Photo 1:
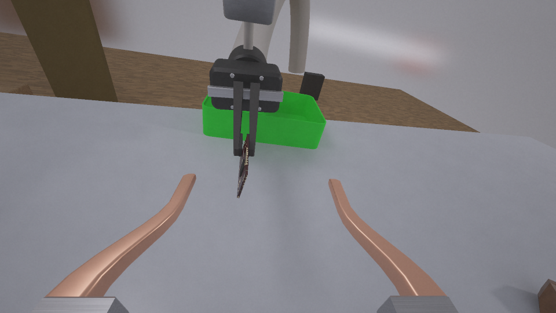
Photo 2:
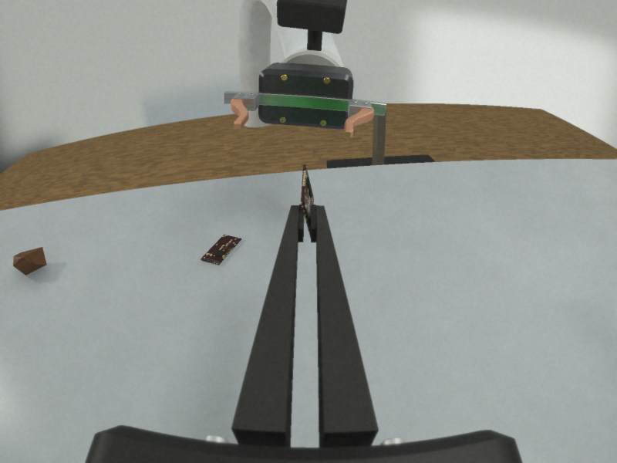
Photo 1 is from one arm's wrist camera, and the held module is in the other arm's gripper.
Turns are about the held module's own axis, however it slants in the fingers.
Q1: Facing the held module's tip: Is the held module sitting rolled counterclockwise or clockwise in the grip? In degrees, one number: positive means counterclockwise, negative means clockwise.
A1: -13.1
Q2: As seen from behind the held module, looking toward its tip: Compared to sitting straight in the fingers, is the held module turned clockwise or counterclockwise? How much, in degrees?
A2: 13.1° counterclockwise
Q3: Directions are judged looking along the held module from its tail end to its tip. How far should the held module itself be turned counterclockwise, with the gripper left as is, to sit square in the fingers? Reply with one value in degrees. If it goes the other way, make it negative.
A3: -13.1
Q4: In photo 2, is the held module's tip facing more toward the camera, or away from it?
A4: Away
